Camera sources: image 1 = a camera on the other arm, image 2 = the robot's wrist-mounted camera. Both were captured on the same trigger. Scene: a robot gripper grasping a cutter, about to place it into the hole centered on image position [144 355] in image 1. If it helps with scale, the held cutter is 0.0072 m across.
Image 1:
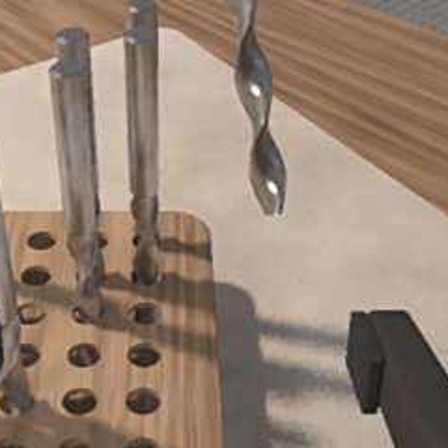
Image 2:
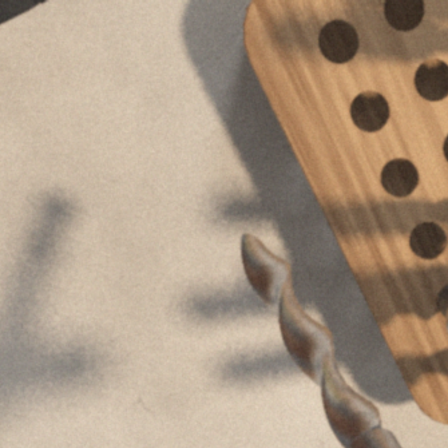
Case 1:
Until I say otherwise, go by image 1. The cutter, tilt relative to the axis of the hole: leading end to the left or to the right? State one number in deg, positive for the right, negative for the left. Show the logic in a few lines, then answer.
Leading end at (273, 213)
30 mm back along its center line: (250, 57)
If it were straight, that would be at (287, 74)
The difference has a component of 32.5 px to the left
At about 5.55 px/mm, that's 32.5 / 5.55 = 5.9 mm
Its tail end leans asin(5.9 / 30) = 11° that way, so its leading end points to the right
Answer: 11
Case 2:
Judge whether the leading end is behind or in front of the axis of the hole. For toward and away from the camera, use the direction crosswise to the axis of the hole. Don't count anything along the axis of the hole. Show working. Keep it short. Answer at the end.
Leading end at (273, 213), hole at (144, 355)
Gap along the axis ≈ 45.7 mm
Pushed straight in, it lands at (257, 371)
Its miss has a component of 12.6 px toward the viewer
Scale that way ≈ 3.16 px/mm
Offset = 12.6 / 3.16 = 4.0 mm
Answer: in front
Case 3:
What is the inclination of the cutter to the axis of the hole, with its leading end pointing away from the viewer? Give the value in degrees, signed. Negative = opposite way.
-31
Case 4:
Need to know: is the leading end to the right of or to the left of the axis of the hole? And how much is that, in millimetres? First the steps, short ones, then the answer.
Leading end at (273, 213), hole at (144, 355)
Gap along the axis ≈ 45.7 mm
Pushed straight in, it lands at (257, 371)
Its miss has a component of 113.9 px to the right
Scale that way ≈ 4.31 px/mm
Offset = 113.9 / 4.31 = 26.4 mm
Answer: 26.4 mm right
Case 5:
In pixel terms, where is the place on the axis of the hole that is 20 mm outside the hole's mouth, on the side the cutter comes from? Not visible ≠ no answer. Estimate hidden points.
(142, 292)
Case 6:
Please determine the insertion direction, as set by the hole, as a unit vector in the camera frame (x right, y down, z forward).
[0.00, 0.73, 0.68]
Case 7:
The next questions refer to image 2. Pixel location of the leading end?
(254, 247)
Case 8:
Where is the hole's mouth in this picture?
(399, 178)
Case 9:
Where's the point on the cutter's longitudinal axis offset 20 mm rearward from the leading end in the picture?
(296, 319)
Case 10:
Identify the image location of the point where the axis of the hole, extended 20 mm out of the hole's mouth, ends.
(404, 190)
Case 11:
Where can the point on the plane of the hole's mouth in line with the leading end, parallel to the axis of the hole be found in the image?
(273, 208)
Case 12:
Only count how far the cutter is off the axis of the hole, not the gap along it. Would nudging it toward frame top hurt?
No
